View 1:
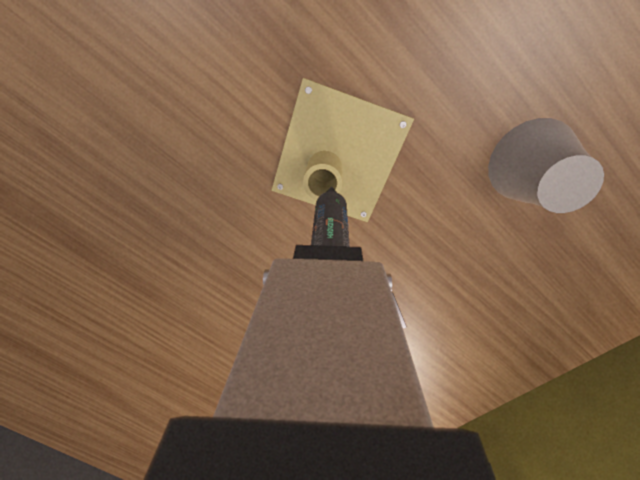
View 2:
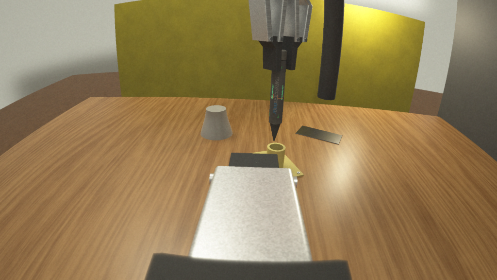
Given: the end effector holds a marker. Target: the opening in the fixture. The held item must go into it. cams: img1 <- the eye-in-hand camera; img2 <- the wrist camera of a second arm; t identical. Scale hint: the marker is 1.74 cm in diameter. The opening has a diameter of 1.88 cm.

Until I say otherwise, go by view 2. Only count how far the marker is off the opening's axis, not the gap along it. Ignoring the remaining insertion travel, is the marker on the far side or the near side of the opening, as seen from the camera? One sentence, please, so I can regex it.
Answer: It is on the far side.

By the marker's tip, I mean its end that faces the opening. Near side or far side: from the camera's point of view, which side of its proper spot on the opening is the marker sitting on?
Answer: Far side

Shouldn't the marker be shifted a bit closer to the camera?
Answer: Yes

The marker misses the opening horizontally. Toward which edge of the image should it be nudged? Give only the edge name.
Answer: right
